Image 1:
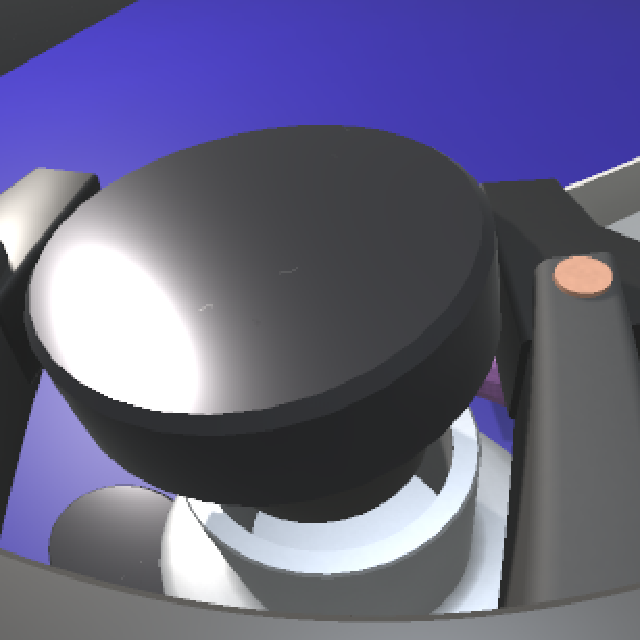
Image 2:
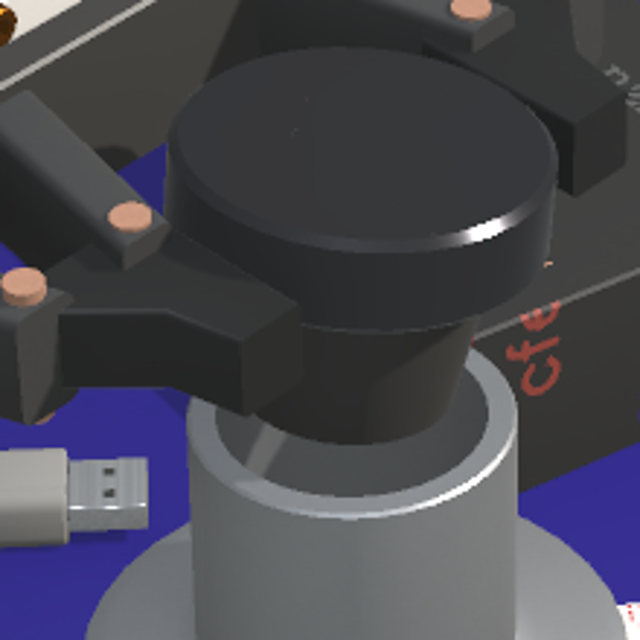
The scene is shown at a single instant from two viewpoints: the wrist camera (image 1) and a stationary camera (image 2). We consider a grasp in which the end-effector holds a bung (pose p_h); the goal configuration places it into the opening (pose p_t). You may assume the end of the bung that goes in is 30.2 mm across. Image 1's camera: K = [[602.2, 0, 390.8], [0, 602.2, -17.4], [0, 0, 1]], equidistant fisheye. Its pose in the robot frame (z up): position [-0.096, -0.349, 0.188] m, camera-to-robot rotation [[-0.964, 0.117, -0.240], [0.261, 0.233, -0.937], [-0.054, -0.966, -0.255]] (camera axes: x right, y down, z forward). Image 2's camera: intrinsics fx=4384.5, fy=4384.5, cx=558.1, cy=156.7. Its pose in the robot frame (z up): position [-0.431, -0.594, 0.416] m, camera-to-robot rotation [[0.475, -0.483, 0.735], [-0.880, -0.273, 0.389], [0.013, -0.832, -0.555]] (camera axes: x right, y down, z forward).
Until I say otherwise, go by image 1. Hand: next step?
Tilt the bung's rear end 5° to the right and 3° toward the viewer, pivoting on its lower end. Move the bung 1.1 mm away from the viewer. Then push it straight in.
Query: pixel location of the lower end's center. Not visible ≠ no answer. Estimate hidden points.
[320, 434]
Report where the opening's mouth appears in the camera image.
[325, 443]
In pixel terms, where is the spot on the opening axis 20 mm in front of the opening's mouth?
[300, 342]
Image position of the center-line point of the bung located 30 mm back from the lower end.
[249, 241]
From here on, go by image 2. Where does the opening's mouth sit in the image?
[352, 412]
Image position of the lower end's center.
[344, 381]
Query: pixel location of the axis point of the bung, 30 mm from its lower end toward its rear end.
[363, 150]
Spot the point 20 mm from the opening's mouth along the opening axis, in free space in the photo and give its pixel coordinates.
[349, 265]
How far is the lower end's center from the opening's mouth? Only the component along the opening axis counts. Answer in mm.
3.8 mm
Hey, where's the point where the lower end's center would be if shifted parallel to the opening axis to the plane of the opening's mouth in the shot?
[344, 408]
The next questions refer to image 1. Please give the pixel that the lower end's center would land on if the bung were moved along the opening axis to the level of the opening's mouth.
[325, 450]
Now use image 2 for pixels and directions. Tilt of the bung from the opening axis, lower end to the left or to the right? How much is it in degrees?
left, 5°
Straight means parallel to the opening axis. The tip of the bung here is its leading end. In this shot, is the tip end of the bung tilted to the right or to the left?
It's tilted to the left.
